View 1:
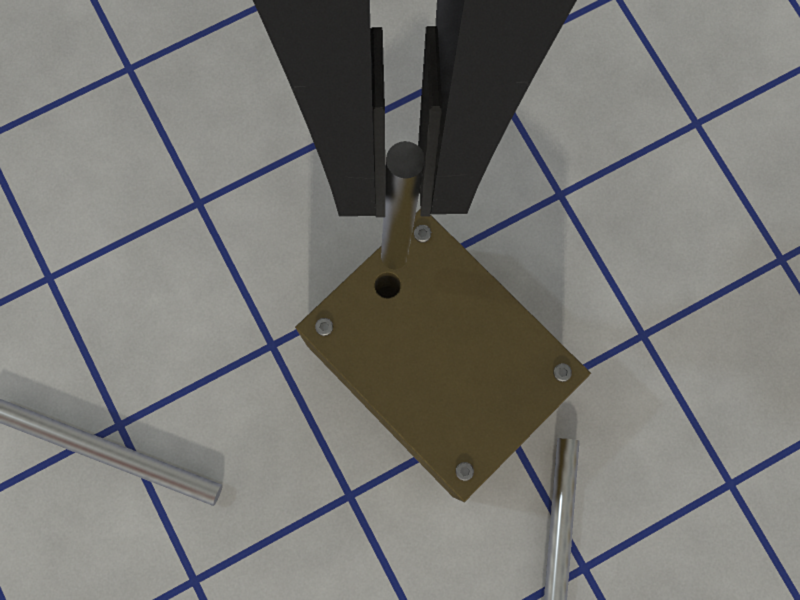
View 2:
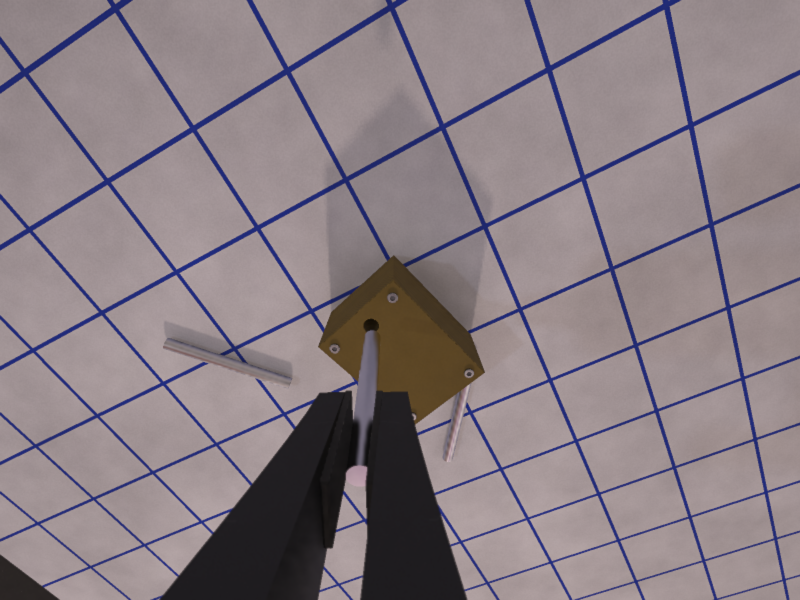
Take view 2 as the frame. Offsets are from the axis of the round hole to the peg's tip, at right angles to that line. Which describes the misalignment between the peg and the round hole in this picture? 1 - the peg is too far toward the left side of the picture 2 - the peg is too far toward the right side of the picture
2

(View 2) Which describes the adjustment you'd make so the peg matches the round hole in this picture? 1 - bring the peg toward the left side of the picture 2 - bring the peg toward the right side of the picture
1

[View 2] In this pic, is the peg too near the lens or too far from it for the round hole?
Too near

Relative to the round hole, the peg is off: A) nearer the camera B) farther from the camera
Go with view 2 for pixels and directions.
A
